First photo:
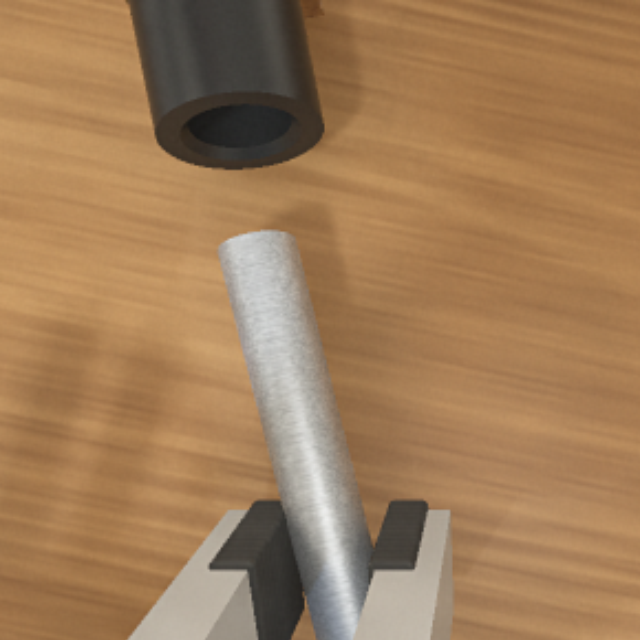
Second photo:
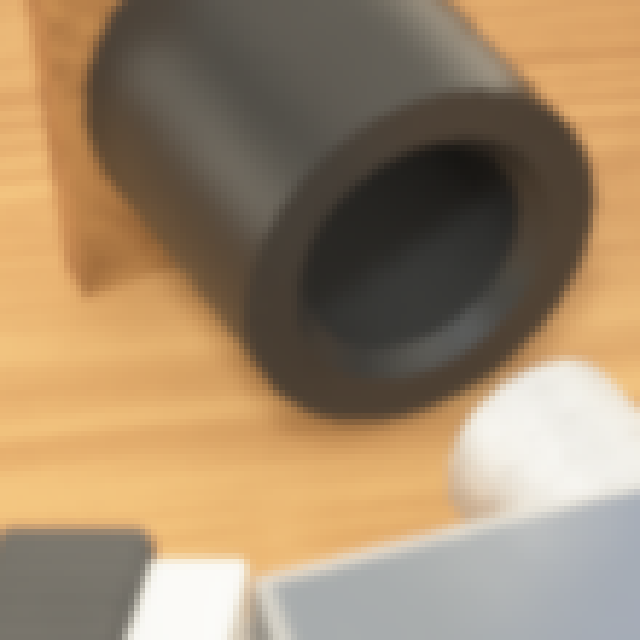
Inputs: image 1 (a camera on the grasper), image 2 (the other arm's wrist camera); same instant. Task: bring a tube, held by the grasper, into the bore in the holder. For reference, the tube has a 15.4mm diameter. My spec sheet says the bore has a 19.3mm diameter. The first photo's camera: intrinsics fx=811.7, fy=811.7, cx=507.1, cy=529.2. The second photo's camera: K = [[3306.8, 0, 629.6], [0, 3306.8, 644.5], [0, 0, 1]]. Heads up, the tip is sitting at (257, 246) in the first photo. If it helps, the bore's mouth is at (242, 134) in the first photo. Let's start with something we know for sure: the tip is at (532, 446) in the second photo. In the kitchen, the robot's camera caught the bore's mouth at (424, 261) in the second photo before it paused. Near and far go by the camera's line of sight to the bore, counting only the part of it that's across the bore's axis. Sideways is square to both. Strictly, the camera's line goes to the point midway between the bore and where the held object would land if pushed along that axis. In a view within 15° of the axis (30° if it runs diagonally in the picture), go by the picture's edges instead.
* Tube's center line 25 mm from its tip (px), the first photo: (288, 369)
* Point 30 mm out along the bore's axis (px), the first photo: (272, 288)
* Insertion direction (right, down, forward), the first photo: [-0.18, -0.98, -0.05]
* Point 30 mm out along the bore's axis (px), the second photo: (619, 486)
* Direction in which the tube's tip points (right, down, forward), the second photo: [-0.56, -0.60, 0.57]
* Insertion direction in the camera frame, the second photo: [-0.52, -0.62, 0.59]
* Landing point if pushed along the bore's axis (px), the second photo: (403, 294)
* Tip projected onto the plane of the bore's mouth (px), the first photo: (236, 141)
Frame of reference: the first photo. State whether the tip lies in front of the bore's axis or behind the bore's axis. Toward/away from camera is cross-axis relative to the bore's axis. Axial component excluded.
Behind
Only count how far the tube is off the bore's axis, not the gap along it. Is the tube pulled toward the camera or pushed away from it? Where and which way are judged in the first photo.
pushed
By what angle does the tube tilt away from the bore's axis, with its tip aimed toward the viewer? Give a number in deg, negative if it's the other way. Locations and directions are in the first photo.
-1
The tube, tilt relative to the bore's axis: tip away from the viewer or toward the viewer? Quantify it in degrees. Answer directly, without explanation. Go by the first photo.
1° away
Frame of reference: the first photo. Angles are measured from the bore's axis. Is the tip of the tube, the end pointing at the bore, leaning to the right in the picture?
No
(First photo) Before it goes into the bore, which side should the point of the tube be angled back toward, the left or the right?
It should be angled back toward the right.
